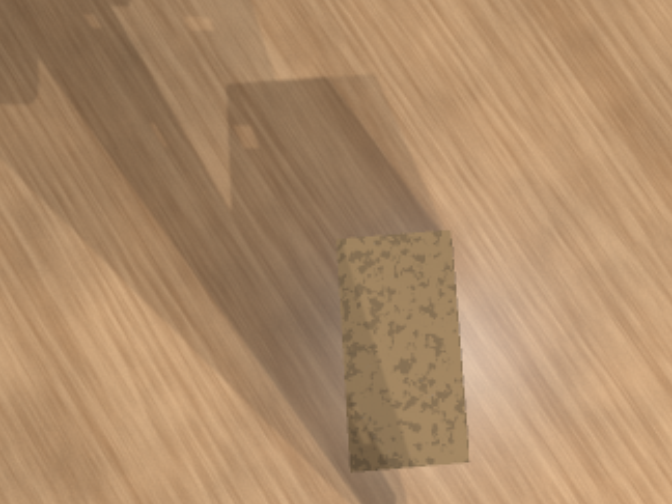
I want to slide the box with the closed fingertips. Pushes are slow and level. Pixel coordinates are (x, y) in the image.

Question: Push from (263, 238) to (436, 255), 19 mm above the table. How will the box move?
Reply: It slides, and turns clockwise by about 45° (seen from above).
